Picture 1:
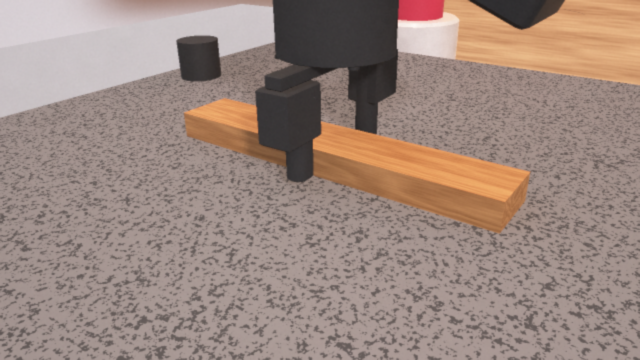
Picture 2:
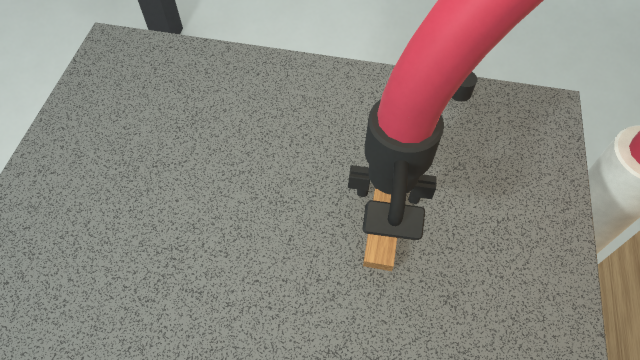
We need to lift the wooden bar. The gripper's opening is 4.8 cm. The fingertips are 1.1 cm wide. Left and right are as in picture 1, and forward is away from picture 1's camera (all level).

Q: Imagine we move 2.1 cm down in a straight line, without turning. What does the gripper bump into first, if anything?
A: The table
